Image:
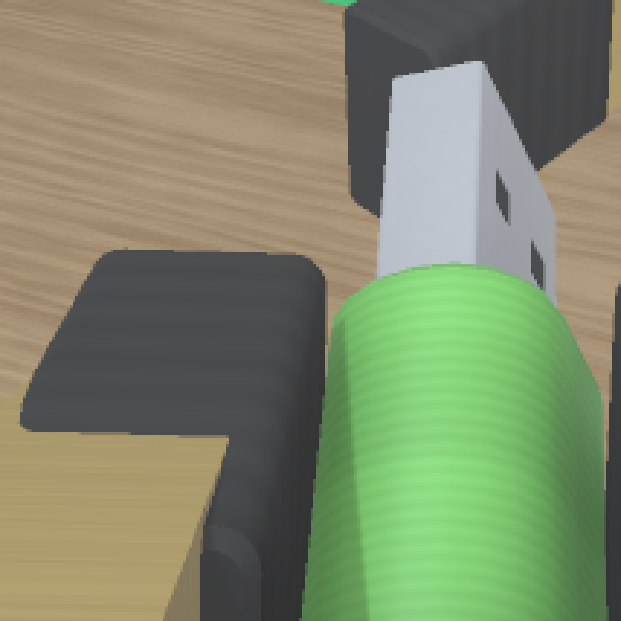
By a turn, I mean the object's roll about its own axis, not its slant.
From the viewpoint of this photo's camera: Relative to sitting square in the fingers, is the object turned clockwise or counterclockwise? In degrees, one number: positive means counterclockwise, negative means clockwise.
20
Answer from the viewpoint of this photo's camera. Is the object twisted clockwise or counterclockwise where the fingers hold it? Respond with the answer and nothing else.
Counterclockwise
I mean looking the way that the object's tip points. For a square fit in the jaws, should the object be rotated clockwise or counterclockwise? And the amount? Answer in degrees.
Clockwise, 20°
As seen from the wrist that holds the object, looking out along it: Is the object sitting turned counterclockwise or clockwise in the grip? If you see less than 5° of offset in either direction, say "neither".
Counterclockwise
